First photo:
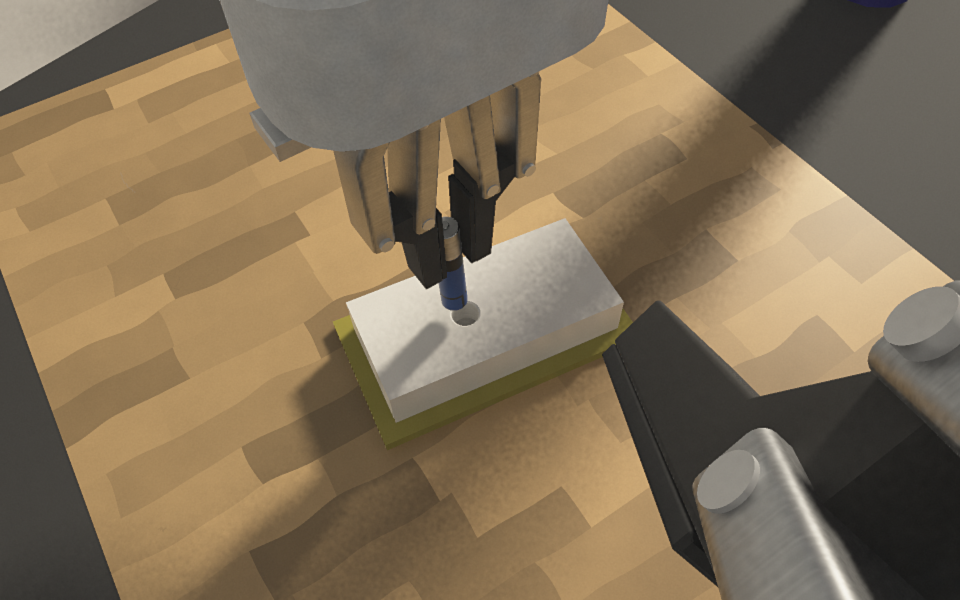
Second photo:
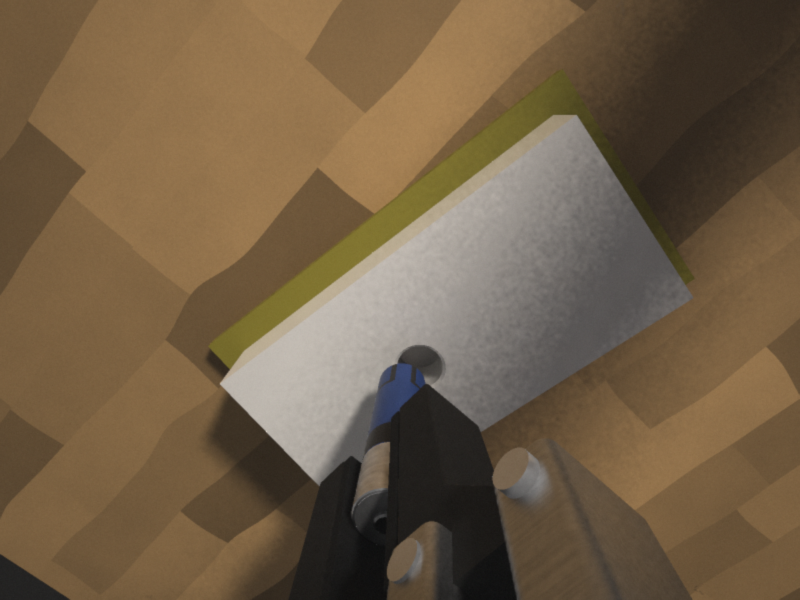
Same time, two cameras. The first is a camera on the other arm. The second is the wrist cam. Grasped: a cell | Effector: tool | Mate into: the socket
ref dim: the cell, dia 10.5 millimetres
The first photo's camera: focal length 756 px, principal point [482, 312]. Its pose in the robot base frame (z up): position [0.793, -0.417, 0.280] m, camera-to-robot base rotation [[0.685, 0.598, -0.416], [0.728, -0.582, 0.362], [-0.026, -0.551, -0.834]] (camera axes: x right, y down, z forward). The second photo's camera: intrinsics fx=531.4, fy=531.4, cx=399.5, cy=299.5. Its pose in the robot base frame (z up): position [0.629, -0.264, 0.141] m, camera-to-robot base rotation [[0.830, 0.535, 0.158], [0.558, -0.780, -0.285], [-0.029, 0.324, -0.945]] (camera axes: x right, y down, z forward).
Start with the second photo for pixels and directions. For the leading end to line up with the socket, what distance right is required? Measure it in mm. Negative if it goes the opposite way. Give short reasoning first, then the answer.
Leading end at [402, 383], socket at [419, 368]
Gap along the axis ≈ 8.0 mm
Pushed straight in, it lands at [403, 368]
Its miss has a component of 16.6 px left
Scale that way ≈ 4.15 px/mm
Offset = 16.6 / 4.15 = 4.0 mm
Answer: 4.0

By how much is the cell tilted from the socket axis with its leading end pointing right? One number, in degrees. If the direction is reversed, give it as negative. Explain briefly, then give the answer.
Leading end at [402, 383]
30 mm back along its center line: [392, 463]
If it were straight, that would be at [398, 465]
The difference has a component of 5.3 px left
At about 5.76 px/mm, that's 5.3 / 5.76 = 0.9 mm
Its back end leans asin(0.9 / 30) = 2° that way, so its leading end points right
Answer: 2
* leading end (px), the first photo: [454, 300]
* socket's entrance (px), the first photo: [465, 313]
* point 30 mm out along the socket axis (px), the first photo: [461, 269]
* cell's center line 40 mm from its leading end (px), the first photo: [445, 234]
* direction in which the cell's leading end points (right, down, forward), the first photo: [0.05, 0.57, 0.82]
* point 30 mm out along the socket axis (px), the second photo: [420, 439]
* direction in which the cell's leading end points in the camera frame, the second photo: [0.06, -0.31, 0.95]
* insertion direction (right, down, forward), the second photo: [0.03, -0.32, 0.95]
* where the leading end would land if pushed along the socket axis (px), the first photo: [455, 311]
